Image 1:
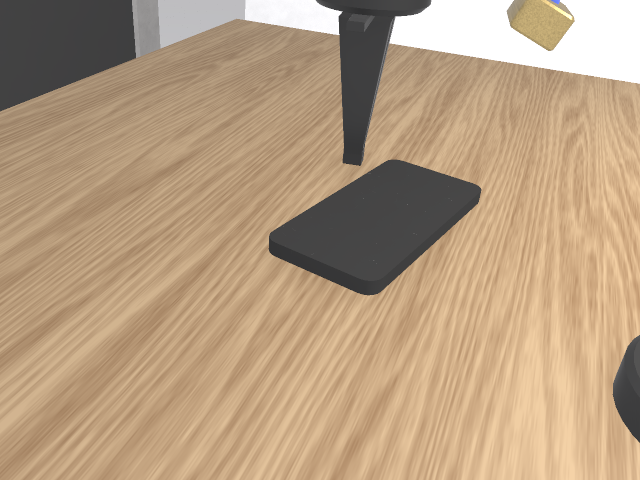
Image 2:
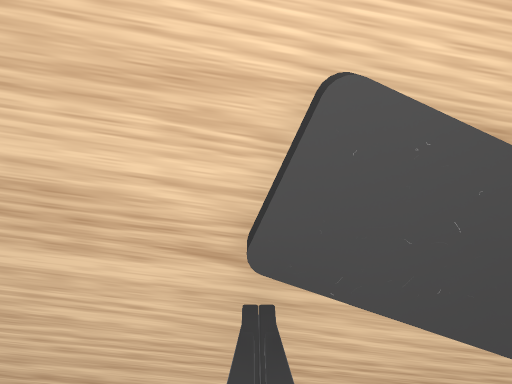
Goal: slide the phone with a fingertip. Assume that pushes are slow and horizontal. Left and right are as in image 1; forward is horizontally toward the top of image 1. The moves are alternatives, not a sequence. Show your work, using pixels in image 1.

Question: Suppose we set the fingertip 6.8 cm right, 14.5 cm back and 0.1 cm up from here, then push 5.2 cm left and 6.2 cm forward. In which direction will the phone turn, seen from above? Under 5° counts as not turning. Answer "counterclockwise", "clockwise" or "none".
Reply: Center of mass: [384, 216]
Path: [485, 274] to [382, 215]
The line of the push goes through the center of mass.
That leaves almost no lever to turn it.
Answer: none

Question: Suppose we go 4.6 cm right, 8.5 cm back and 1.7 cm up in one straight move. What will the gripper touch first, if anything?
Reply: Path of the gripper's tip: [352, 161] to [435, 197]
Height above the table: 0.4 cm to 2.1 cm
After 1.6 cm, a finger hits the phone at [373, 168].
Answer: The phone

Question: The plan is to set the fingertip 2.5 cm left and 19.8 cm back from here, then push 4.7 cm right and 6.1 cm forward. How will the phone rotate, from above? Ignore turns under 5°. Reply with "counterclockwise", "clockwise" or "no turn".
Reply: Center of mass: [384, 216]
Path: [318, 326] to [401, 262]
Looking along the push, its line passes 3.7 cm right of the center of mass.
Pushing on the right turns it counterclockwise.
Answer: counterclockwise

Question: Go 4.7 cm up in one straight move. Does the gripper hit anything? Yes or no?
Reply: Path of the gripper's tip: [352, 161] to [359, 100]
Height above the table: 0.4 cm to 5.2 cm
Nothing is in the way.
Answer: No

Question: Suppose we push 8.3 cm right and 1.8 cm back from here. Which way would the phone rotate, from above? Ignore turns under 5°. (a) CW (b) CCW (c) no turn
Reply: Center of mass: [384, 216]
Path: [352, 161] to [467, 178]
Looking along the push, its line passes 7.8 cm left of the center of mass.
Pushing on the left turns it clockwise.
Answer: a

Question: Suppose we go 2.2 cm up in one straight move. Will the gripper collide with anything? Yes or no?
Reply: Path of the gripper's tip: [352, 161] to [355, 133]
Height above the table: 0.4 cm to 2.7 cm
Nothing is in the way.
Answer: No
